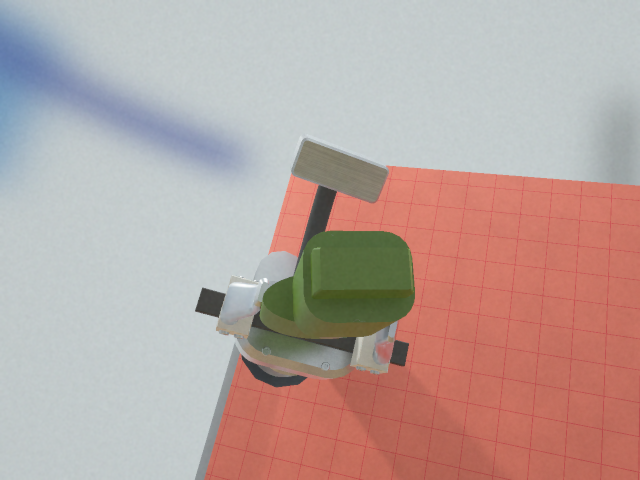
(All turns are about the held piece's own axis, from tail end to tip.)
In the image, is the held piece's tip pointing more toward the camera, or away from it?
Toward
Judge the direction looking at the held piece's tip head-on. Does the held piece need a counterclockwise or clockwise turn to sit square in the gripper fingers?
Clockwise
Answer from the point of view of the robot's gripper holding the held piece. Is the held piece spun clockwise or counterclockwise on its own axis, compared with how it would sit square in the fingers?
Clockwise
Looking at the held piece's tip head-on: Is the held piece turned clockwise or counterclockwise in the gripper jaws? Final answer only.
Counterclockwise
